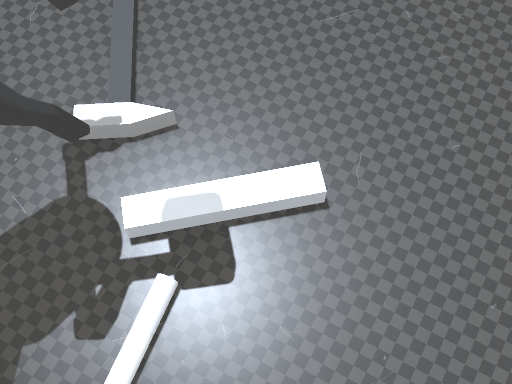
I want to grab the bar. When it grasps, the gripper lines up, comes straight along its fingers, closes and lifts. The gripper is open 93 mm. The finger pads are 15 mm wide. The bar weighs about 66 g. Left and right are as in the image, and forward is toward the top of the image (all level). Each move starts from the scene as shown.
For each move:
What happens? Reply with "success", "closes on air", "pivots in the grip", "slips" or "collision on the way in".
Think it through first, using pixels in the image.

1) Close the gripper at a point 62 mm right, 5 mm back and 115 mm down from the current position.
Open fingertips: (185, 108) and (202, 212)
Their height above the table: 9 mm
Way in: a finger hits the bar at (184, 212).
Answer: collision on the way in

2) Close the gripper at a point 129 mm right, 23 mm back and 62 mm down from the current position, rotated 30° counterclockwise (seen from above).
Open fingertips: (238, 102) and (328, 191)
Their height above the table: 62 mm
Way in: clear.
Between the pads: nothing. They close 44 mm short of it.
Answer: closes on air

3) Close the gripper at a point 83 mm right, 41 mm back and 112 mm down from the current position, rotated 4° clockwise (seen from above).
Open fingertips: (213, 145) and (224, 257)
Their height above the table: 13 mm
Way in: clear.
The fingers overlap it by 11 mm from their tips.
Width at the pads: 26 mm
Once gripped, the pads press on it head-on.
Weight: about 66 g
Center of mass: (224, 199)
The pads can hold that.
Answer: success
